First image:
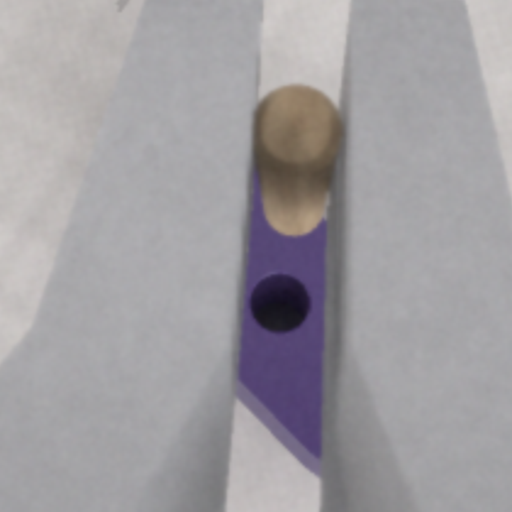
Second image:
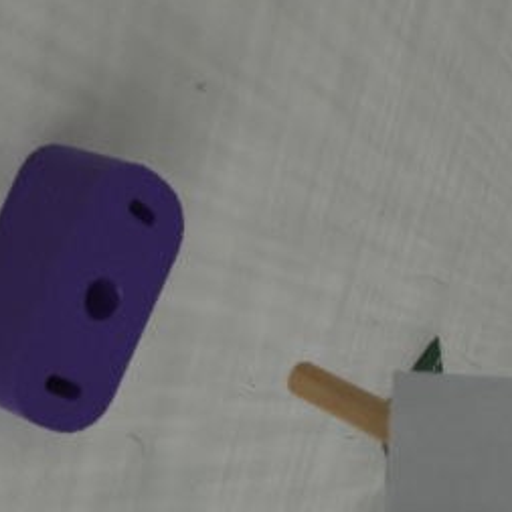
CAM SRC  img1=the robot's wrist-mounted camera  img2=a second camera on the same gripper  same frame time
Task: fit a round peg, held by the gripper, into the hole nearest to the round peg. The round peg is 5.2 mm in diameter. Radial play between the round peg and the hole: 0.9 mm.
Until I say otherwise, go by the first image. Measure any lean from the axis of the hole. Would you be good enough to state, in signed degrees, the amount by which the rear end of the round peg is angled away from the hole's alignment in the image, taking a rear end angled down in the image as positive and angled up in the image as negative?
+10°
